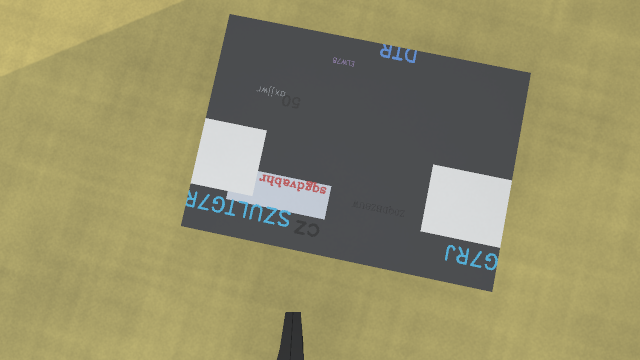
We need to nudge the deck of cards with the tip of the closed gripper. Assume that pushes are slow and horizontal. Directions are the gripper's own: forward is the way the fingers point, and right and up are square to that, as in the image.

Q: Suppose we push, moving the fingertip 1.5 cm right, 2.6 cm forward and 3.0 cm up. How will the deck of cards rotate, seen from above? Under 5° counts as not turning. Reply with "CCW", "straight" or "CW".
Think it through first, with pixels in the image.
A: The push goes from (294, 324) to (344, 185).
In the image, it goes mostly up.
The center of mass is at (355, 153).
The push's line passes through the center of mass.
Pushing up, through the center of mass, slides it with almost no turn.
Answer: straight

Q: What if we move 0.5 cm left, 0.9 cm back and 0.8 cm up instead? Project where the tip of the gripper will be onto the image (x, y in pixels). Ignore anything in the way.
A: (271, 336)
